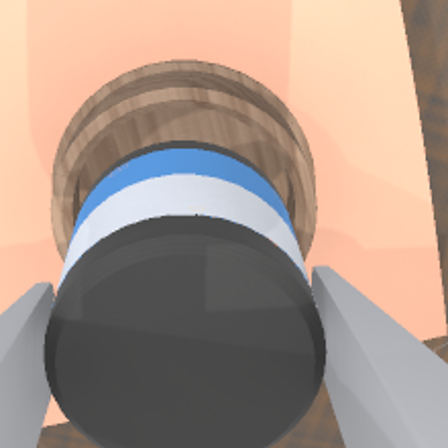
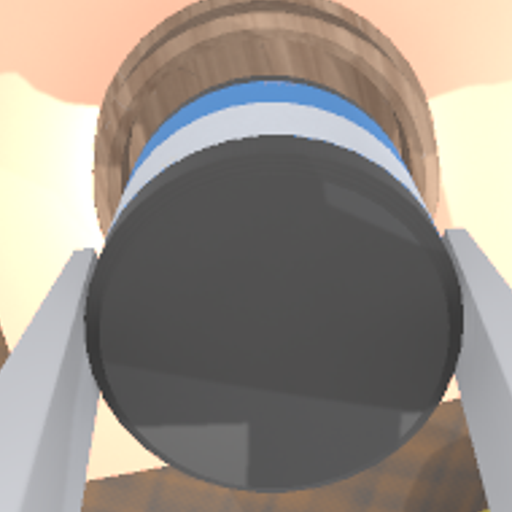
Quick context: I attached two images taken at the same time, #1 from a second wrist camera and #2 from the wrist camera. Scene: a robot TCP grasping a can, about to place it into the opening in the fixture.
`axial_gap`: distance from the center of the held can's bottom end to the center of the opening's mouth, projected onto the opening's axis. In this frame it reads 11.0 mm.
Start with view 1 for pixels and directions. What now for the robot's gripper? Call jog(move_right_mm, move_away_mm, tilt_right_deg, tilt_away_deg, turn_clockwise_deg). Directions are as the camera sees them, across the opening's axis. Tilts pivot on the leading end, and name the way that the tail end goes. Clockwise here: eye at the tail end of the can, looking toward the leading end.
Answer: jog(0.2, 0.3, 0, 0, 0)

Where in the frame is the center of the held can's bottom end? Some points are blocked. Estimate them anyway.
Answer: (183, 239)

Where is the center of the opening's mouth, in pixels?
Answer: (183, 218)

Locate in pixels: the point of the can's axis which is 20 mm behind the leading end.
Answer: (183, 288)

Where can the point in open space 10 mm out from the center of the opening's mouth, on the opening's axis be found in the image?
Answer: (184, 238)

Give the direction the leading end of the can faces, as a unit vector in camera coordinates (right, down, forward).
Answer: [-0.03, -0.50, 0.86]

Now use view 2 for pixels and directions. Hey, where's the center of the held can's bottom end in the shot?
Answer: (269, 210)

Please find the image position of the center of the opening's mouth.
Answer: (266, 187)

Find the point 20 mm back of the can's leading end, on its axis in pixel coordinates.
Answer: (271, 258)

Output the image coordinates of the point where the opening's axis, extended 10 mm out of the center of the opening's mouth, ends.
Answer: (267, 206)

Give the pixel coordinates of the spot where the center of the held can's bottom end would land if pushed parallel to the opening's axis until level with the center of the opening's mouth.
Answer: (267, 188)

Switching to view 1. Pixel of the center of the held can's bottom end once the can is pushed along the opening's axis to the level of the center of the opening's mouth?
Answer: (183, 217)

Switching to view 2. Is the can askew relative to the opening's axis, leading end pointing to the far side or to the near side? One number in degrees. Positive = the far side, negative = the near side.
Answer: 0
